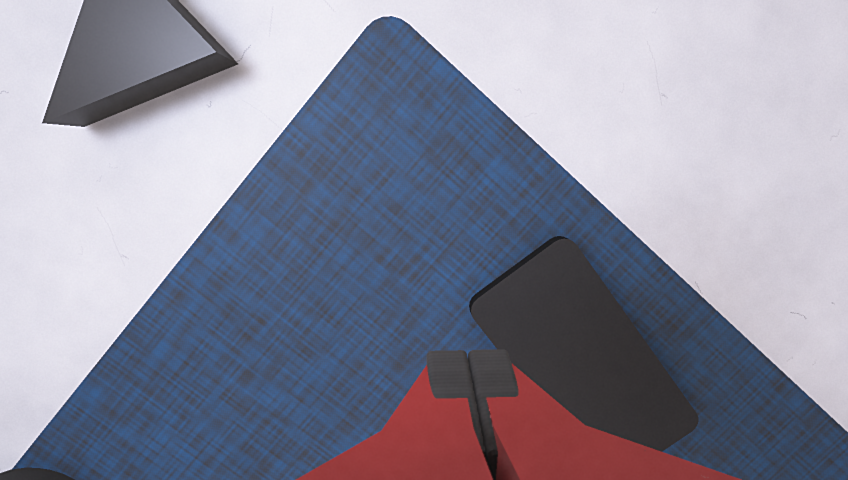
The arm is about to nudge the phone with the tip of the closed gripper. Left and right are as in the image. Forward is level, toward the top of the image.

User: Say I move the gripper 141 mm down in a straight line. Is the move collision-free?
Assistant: Yes
